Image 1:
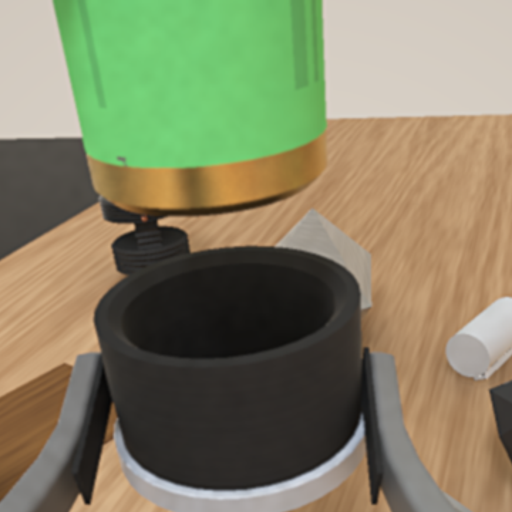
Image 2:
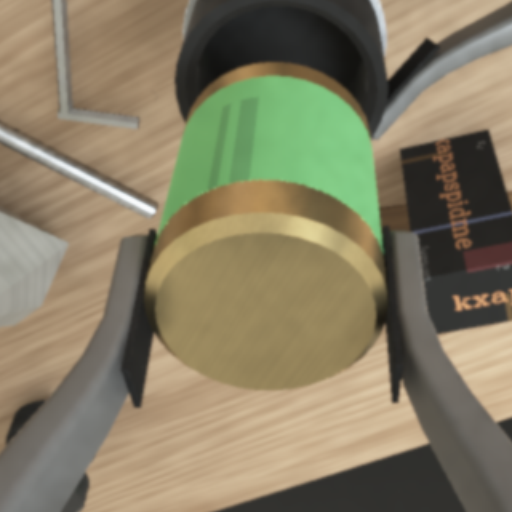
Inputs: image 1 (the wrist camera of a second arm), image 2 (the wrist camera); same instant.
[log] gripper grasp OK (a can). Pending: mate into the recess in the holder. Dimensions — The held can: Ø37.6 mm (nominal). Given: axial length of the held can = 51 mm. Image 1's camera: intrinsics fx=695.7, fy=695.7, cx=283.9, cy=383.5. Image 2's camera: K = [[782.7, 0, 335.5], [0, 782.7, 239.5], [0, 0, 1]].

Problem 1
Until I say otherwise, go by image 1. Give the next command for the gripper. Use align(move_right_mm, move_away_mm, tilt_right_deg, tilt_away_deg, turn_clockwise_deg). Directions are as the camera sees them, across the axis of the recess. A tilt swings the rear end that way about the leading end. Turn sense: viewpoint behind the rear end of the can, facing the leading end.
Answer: align(0.0, 0.0, 0, 0, 0)
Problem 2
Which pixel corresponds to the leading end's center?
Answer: (212, 180)
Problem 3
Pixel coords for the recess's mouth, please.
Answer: (227, 296)
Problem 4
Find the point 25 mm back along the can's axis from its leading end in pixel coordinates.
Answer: (191, 7)
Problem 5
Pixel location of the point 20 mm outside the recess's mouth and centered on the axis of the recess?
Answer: (213, 186)
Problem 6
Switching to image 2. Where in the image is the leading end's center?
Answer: (278, 142)
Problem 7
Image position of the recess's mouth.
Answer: (281, 93)
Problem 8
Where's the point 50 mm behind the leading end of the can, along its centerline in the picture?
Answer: (266, 315)
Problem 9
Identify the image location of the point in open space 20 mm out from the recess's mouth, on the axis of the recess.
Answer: (278, 140)
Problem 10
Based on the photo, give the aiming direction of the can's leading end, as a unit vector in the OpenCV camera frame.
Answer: [-0.02, -0.63, 0.78]
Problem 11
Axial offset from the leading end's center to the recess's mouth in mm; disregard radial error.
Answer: 21 mm
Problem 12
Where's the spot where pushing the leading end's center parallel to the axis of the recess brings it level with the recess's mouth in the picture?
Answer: (281, 93)
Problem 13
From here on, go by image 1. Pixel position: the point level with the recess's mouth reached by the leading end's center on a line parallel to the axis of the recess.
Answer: (227, 296)
